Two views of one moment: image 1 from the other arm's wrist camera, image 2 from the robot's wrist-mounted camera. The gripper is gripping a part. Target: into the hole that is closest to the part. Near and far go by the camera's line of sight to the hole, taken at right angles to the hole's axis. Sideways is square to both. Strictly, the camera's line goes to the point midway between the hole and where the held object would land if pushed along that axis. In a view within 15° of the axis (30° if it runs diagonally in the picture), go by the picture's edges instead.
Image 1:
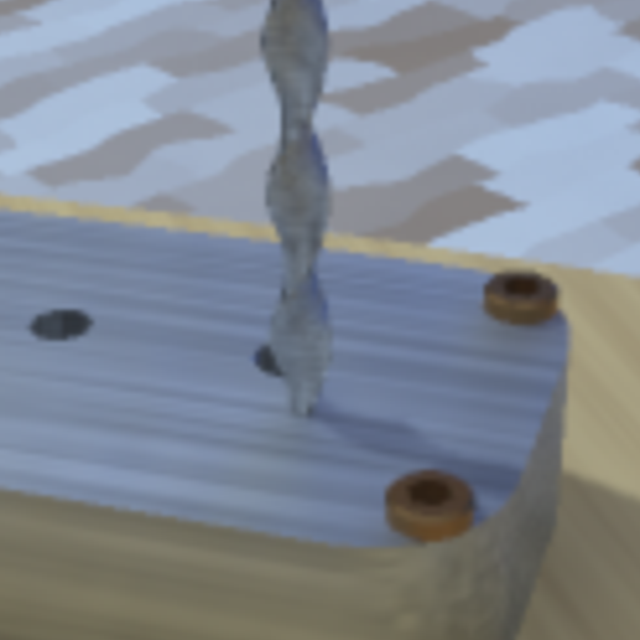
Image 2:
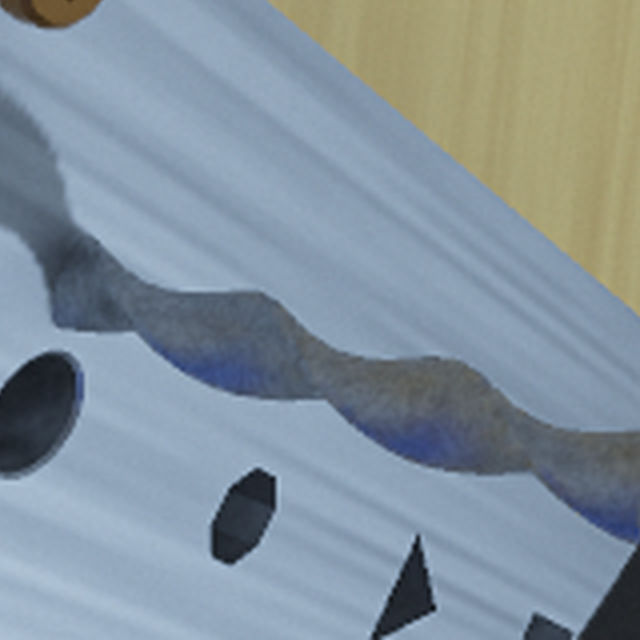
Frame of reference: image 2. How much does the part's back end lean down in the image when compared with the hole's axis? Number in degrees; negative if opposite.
0.0

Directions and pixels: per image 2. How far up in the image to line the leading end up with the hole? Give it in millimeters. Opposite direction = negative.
-6.6

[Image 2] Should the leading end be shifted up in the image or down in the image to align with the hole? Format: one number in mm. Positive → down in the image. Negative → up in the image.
6.6
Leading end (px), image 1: (301, 400)
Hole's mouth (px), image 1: (292, 357)
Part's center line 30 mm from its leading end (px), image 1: (295, 57)
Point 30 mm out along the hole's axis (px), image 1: (286, 24)
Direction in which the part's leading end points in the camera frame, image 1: [0.01, 0.78, 0.63]
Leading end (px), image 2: (73, 280)
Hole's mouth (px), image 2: (34, 414)
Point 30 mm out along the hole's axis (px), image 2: (498, 598)
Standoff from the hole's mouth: 0.2 mm
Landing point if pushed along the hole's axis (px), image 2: (71, 279)
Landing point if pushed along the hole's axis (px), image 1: (301, 401)
